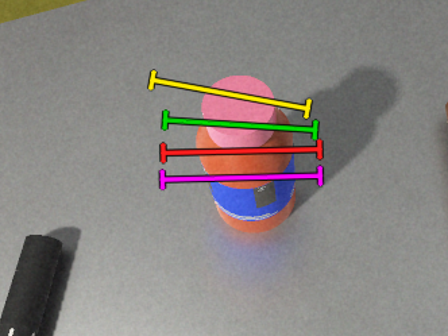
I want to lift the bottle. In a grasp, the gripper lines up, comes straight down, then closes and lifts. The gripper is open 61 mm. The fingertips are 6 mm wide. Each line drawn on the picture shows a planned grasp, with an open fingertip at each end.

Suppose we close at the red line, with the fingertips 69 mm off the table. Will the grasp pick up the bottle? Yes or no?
No
